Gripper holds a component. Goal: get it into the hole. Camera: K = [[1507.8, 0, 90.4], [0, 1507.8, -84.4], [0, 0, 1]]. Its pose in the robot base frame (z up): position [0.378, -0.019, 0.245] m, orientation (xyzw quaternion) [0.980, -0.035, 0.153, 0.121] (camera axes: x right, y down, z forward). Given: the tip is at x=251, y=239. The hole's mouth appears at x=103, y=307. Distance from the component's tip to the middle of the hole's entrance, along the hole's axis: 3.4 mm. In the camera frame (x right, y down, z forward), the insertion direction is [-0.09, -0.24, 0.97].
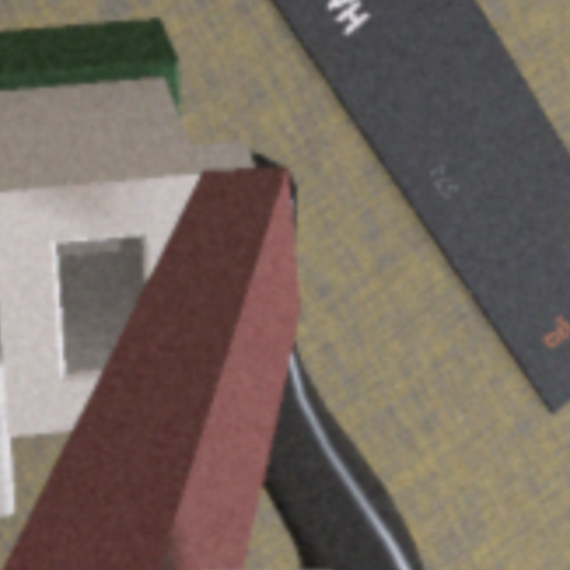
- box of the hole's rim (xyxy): [56, 237, 149, 376]
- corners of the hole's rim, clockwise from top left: x=56, y=245, x=142, y=237, x=149, y=368, x=65, y=376
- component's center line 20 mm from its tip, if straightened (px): x=311, y=379
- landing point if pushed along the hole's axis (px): x=243, y=220
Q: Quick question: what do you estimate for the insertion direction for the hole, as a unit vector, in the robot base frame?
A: [0.22, 0.00, -0.98]
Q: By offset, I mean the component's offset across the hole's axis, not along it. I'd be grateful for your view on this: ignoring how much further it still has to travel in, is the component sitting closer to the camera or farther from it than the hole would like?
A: closer
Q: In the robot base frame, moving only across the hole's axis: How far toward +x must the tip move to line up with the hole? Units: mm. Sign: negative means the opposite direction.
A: -11
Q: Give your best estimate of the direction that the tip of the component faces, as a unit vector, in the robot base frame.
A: [0.50, -0.12, -0.86]
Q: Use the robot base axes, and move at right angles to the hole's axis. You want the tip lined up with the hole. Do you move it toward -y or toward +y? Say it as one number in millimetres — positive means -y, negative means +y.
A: +7
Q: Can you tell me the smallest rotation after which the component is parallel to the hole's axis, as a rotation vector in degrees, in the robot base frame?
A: [7, 18, 2]
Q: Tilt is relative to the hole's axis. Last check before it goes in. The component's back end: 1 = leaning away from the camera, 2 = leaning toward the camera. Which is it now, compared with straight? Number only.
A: 2
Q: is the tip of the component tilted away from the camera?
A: yes
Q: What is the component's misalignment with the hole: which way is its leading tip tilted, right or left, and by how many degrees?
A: Right, 15.3 degrees
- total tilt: 19.0 deg
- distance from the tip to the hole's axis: 13 mm
